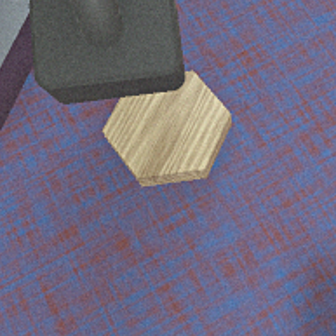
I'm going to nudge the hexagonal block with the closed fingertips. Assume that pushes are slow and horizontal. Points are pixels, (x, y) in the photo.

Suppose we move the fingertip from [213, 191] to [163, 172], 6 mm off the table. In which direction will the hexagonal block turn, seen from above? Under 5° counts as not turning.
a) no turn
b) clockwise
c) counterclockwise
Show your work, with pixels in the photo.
In the photo, it goes mostly left.
The center of mass is at [168, 127].
The push's line passes below the center of mass.
Pushing left, below the center of mass, turns it clockwise.
Answer: b
